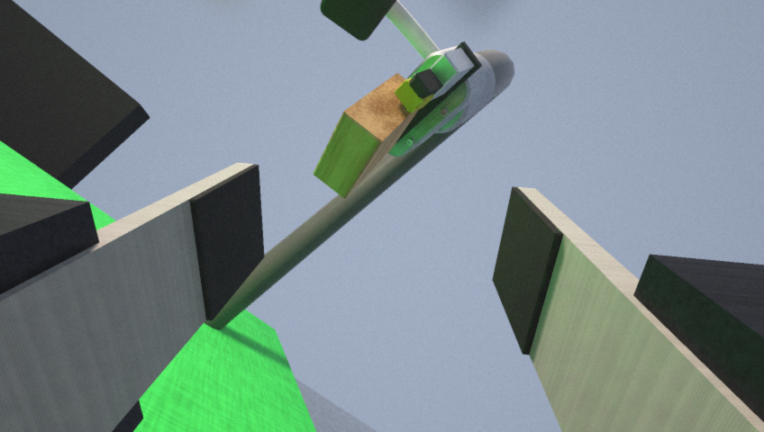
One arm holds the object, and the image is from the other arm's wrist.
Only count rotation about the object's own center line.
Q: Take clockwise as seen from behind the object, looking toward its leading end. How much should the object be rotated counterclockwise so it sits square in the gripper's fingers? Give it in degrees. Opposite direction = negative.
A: 11
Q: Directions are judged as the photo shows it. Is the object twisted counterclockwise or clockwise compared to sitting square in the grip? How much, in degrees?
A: 11° counterclockwise
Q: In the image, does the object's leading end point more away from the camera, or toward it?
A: Toward
